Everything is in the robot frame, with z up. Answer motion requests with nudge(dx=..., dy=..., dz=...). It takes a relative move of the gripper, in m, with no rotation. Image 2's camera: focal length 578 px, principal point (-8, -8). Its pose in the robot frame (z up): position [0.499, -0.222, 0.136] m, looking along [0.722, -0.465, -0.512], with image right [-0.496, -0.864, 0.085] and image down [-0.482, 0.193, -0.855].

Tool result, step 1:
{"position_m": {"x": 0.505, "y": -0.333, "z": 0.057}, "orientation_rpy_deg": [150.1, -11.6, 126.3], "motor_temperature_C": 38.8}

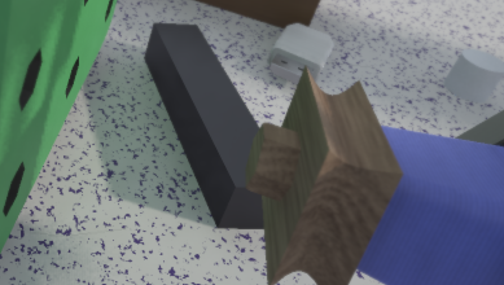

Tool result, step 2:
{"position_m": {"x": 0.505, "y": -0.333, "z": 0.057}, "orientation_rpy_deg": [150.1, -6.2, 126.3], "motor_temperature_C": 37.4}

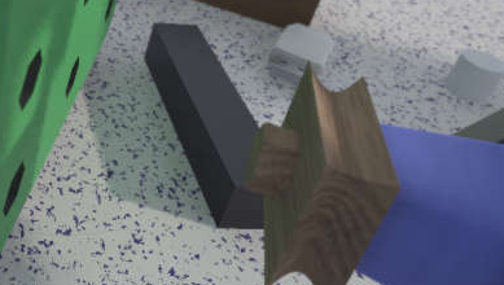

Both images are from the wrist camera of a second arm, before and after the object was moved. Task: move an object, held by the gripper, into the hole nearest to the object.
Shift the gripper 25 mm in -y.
nudge(dx=0.000, dy=-0.025, dz=0.000)
